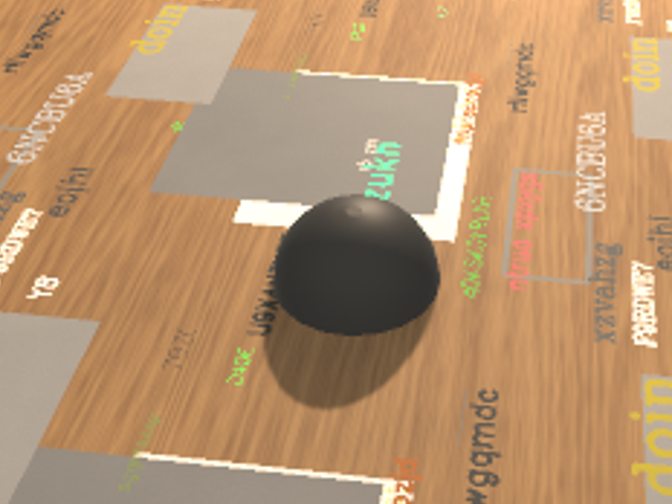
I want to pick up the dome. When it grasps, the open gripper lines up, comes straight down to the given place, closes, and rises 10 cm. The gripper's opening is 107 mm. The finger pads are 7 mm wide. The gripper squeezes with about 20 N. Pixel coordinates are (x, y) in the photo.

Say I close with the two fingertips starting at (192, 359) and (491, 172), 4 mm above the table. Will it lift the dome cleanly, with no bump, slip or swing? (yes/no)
yes
